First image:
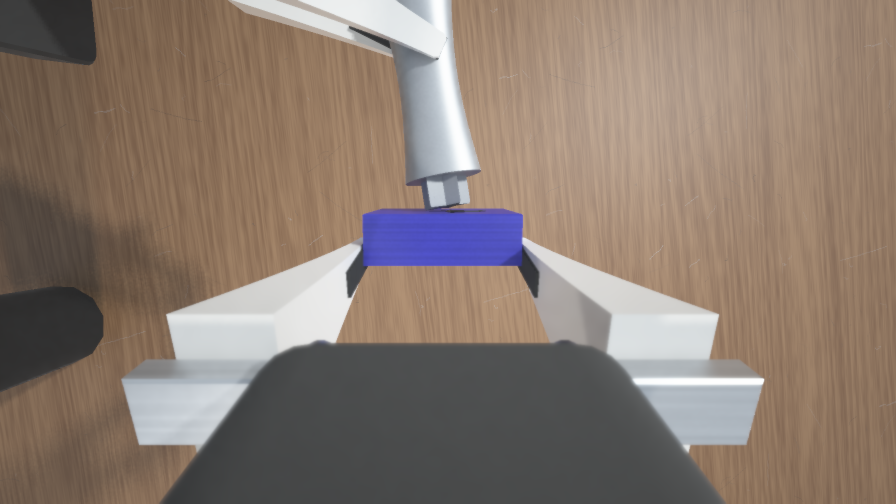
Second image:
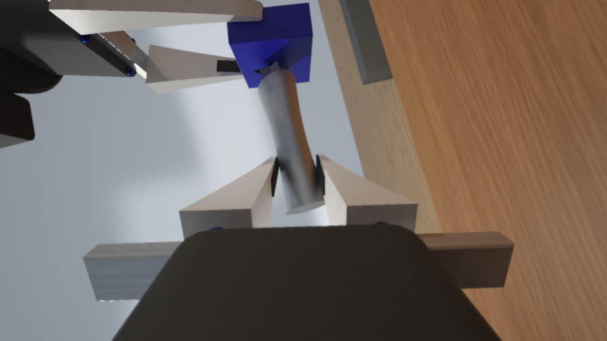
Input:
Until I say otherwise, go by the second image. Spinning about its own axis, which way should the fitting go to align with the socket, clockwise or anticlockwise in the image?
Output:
It should go anticlockwise.
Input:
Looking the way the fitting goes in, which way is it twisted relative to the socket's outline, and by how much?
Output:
Clockwise, 22°
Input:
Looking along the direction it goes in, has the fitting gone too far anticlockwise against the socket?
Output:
No
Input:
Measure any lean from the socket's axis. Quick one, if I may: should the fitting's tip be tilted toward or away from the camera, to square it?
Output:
Toward
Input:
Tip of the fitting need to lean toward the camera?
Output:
Yes
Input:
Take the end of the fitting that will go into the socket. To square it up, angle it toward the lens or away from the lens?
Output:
Toward the lens
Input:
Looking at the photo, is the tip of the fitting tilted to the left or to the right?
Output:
To the left.
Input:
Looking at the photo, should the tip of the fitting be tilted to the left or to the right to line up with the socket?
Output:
To the right.
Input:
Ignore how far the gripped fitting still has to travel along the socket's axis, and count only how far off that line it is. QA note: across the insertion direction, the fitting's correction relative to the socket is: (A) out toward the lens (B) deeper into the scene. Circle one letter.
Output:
B
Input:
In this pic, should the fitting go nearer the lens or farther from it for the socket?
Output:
Farther
